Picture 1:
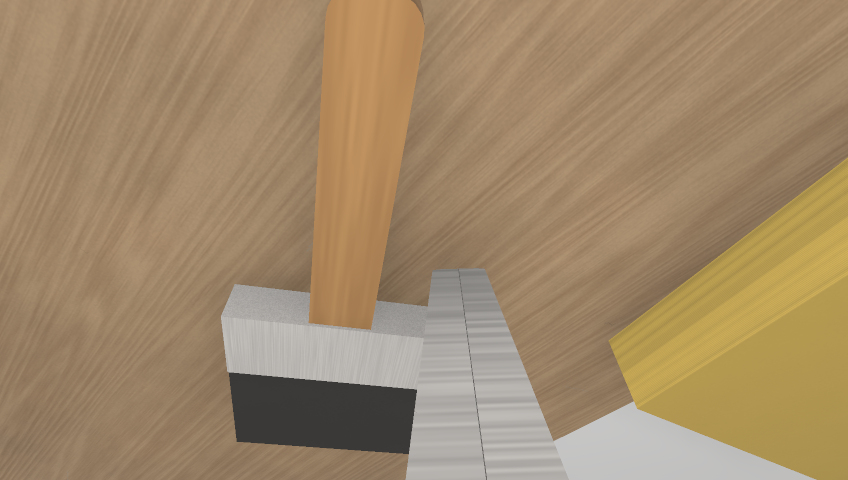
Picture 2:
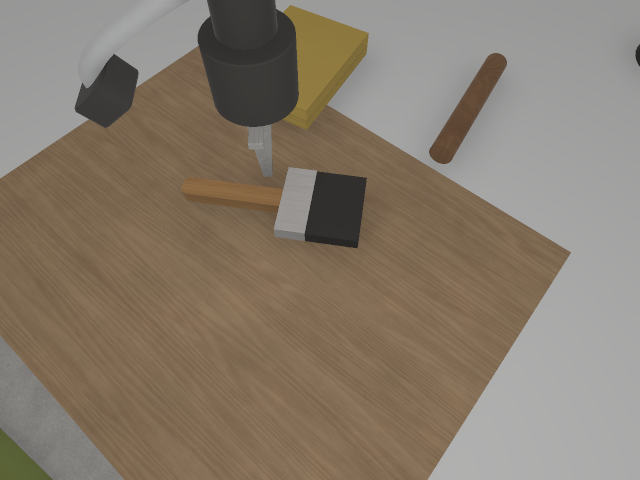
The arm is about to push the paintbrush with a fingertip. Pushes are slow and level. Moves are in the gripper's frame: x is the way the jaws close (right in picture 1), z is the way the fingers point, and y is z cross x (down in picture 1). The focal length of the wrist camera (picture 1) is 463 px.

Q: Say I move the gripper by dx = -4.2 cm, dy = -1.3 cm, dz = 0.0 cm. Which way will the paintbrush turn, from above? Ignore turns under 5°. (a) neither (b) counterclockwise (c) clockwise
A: b

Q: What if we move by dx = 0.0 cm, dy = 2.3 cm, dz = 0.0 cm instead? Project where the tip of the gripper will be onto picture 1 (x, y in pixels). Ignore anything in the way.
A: (456, 330)

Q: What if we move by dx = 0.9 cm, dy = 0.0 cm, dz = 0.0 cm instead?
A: (488, 275)
